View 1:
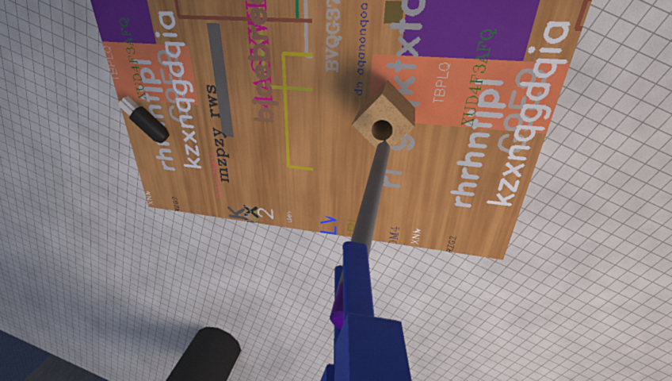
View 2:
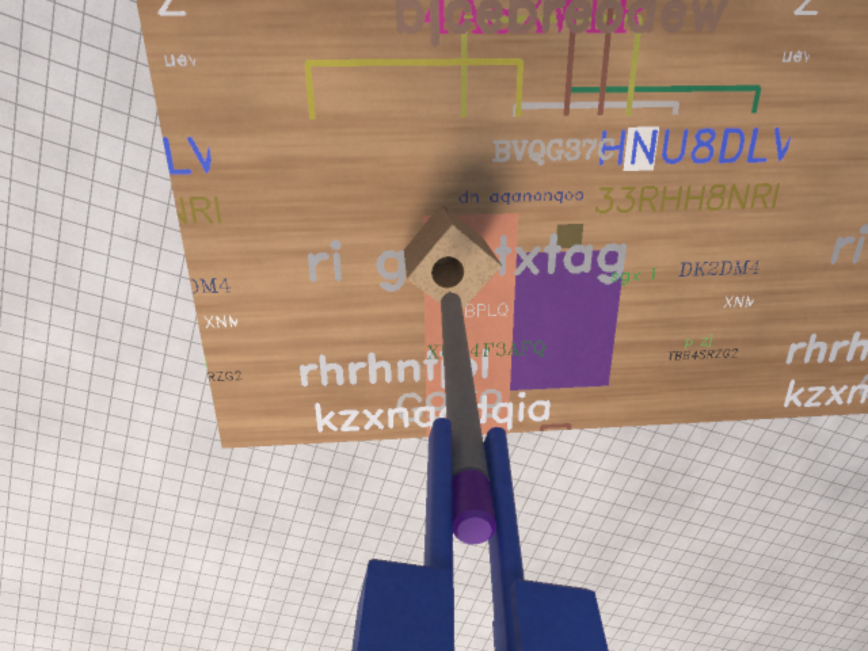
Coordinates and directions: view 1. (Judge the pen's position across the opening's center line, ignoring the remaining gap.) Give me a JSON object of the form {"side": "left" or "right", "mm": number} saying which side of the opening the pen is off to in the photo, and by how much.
{"side": "right", "mm": 3.9}

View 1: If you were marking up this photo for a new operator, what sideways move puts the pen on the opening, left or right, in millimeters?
Left, 3.9 mm

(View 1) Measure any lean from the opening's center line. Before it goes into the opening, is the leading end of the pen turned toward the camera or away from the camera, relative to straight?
toward
